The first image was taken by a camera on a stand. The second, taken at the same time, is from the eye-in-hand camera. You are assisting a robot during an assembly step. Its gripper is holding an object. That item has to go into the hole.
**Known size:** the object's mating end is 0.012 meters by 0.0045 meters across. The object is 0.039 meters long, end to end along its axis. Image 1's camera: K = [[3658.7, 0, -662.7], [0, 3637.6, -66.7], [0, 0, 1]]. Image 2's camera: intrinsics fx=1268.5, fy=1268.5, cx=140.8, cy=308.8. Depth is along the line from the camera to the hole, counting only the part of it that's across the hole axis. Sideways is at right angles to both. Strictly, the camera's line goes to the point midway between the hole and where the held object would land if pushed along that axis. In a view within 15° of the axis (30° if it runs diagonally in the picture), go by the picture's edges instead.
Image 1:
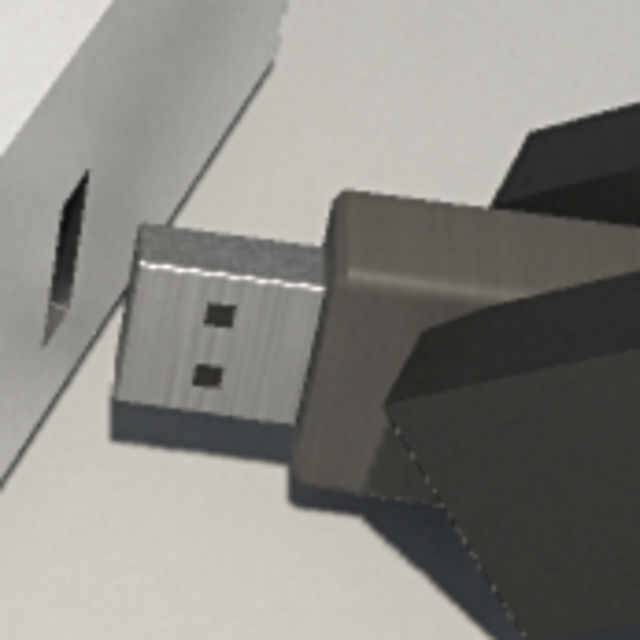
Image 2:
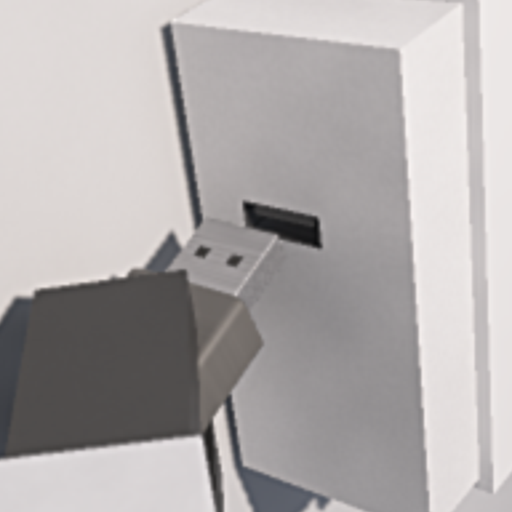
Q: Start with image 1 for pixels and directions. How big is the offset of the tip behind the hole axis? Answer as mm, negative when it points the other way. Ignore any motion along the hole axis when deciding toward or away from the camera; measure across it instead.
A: 1.7
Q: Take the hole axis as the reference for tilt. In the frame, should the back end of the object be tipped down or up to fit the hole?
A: down
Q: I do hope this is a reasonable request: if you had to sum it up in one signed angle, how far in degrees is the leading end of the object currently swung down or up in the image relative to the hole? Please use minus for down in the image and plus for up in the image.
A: -12°
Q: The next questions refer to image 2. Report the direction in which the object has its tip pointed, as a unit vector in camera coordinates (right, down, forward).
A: [0.55, -0.74, 0.38]
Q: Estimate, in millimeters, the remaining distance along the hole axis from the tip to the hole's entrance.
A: 4.5 mm
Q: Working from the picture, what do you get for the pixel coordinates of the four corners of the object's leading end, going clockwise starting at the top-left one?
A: (205, 216), (278, 234), (288, 256), (216, 238)
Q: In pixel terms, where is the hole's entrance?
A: (281, 224)
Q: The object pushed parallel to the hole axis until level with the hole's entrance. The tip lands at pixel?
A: (265, 220)
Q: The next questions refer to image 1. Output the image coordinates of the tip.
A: (125, 311)
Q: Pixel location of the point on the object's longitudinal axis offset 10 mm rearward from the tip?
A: (281, 332)
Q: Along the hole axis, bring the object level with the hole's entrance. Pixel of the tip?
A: (61, 289)
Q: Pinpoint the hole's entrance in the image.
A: (65, 259)
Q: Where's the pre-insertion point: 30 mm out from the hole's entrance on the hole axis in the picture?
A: (520, 416)
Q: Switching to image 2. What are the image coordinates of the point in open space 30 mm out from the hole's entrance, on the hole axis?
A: (140, 339)
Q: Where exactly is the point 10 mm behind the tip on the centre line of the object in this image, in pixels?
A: (206, 291)
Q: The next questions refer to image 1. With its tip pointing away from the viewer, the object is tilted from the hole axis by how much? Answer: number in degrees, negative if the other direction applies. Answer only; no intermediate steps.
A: -15
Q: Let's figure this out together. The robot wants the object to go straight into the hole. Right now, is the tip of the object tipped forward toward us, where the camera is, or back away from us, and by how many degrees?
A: Forward toward us, 15 degrees.
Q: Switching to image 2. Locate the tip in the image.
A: (246, 236)
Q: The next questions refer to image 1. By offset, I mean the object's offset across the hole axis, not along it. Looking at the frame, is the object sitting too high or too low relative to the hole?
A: Too low
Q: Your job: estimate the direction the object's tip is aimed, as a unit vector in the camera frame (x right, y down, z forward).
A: [-0.98, -0.12, 0.16]
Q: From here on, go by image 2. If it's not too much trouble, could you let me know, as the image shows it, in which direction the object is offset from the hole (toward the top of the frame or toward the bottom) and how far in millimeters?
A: Toward the top of the frame, 1.7 mm
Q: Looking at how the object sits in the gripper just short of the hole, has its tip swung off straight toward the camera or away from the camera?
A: Its tip has swung 14° toward the camera.
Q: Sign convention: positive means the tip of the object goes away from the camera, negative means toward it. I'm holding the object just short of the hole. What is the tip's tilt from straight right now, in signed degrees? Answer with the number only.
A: -14
